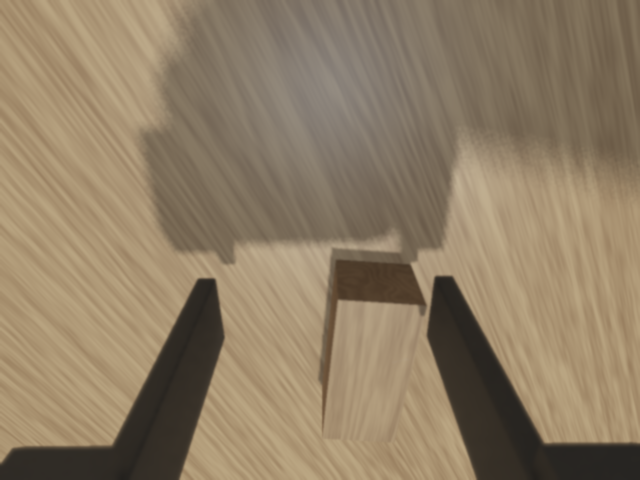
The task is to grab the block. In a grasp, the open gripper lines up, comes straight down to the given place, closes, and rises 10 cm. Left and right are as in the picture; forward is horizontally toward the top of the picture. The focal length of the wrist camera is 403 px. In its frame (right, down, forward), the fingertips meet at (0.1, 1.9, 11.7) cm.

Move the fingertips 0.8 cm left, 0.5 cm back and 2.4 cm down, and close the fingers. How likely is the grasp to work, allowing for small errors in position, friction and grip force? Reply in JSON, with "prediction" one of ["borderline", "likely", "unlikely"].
{"prediction": "unlikely"}
